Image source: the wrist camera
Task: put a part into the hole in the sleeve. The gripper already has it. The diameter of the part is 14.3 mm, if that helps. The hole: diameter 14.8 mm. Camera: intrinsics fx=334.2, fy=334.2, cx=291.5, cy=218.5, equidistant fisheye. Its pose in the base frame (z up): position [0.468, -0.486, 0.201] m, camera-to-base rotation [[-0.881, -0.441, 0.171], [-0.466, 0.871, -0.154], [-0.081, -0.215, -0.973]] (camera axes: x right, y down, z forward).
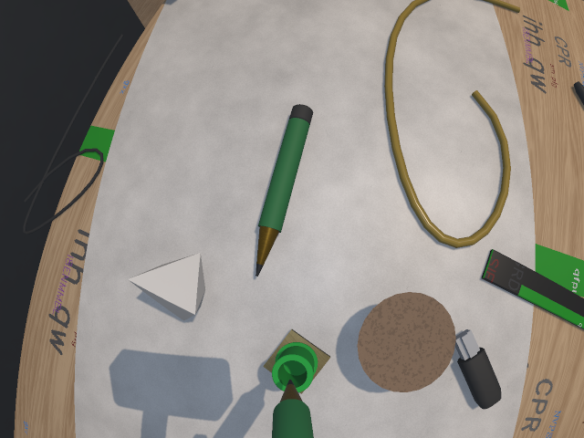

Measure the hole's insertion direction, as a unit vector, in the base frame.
[0.00, 0.00, -1.00]
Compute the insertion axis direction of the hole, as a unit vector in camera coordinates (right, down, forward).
[0.08, 0.22, 0.97]
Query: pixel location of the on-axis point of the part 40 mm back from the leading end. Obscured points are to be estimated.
(292, 430)
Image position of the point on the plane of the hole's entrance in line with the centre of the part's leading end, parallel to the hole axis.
(292, 374)
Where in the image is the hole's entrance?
(292, 374)
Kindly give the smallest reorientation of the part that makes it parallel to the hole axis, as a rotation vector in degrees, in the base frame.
[8, 11, 0]
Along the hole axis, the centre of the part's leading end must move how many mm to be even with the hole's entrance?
Can't tell exactly from nearly end-on: about 5 to 24 mm. A side view would help.
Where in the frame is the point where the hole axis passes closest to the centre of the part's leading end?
(290, 380)
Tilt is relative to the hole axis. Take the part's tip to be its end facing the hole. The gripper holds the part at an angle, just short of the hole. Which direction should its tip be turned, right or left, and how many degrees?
Right, 6 degrees
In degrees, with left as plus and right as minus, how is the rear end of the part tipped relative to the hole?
-6°
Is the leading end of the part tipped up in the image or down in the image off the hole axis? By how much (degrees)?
up, 12 deg
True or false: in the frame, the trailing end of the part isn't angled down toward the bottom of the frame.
False
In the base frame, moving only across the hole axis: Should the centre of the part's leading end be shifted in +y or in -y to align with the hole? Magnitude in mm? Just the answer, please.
0.0 mm
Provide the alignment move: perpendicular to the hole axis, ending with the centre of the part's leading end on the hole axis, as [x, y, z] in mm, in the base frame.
[0.0, 0.0, 0.0]
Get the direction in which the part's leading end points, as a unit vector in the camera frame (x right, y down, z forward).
[-0.02, 0.00, 1.00]
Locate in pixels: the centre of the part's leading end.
(290, 380)
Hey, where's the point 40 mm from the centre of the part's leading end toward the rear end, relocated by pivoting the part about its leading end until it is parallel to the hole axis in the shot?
(280, 409)
